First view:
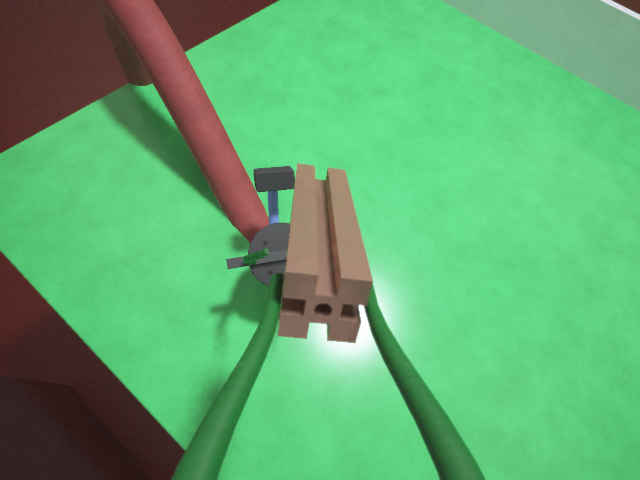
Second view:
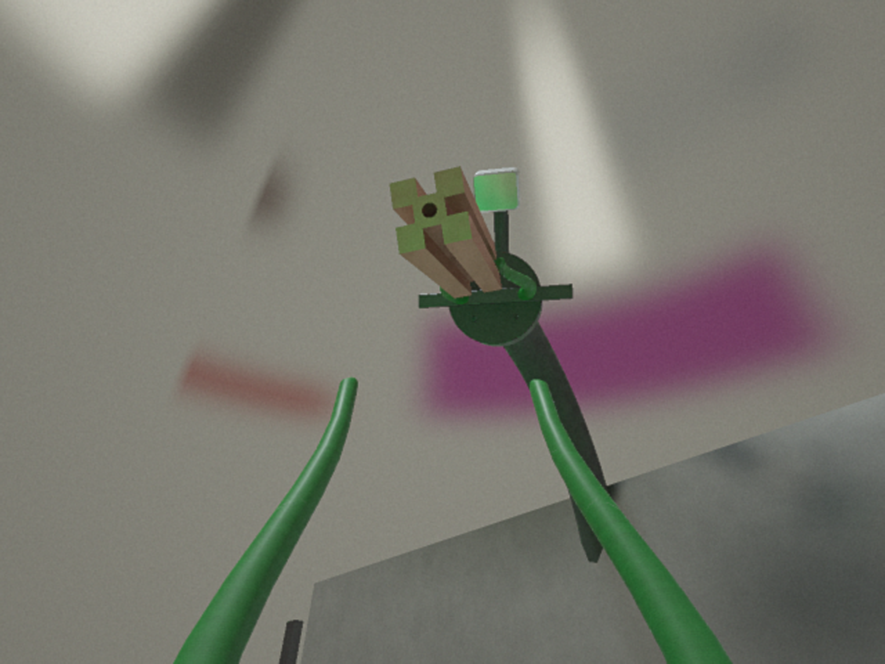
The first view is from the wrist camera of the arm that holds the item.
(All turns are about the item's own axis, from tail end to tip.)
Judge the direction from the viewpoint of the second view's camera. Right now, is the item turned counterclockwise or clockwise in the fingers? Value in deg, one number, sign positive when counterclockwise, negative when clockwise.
6.9
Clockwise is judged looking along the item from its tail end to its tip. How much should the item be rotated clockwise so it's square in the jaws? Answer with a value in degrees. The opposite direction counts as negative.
-6.9
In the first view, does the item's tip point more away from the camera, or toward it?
Away
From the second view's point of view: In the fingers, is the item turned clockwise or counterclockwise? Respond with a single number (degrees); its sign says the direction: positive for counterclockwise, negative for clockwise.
6.9
